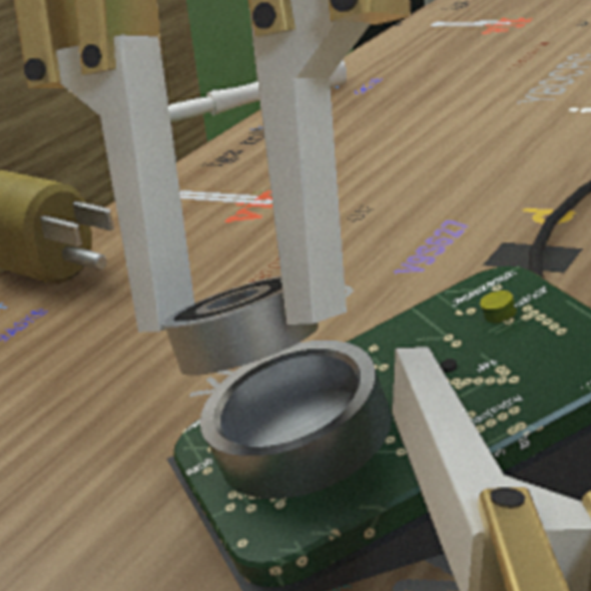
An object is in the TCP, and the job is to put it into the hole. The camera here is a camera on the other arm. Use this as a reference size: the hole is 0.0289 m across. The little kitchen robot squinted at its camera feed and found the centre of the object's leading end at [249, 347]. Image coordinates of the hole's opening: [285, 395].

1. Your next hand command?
Tilt the object's rear end 4° left and 18° toward the camera, pivoting on its leading end. Move the object 2.9 mm right and 0.7 mm away from the camera. Then guide it straight in.
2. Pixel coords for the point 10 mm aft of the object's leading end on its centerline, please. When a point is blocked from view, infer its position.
[232, 299]
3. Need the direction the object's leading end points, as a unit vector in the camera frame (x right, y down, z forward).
[0.33, 0.93, 0.18]
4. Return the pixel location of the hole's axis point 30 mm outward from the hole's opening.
[232, 270]
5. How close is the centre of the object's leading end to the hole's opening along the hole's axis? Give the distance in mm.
13.8 mm
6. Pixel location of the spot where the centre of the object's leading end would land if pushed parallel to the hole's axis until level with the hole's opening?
[272, 402]
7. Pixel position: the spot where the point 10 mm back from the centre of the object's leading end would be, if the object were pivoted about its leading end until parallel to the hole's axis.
[230, 305]
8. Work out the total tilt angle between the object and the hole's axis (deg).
19°
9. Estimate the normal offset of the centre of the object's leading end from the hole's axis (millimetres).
3.0 mm
